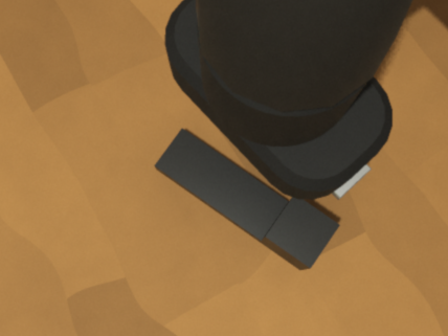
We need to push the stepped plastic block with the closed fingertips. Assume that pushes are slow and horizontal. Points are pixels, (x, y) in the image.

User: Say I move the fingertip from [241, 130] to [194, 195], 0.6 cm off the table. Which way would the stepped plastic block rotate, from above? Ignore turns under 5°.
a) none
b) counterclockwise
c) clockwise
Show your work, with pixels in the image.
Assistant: In the image, it goes mostly down.
The center of mass is at [263, 212].
The push's line passes left of the center of mass.
Pushing down, left of the center of mass, turns it counterclockwise.
Answer: b
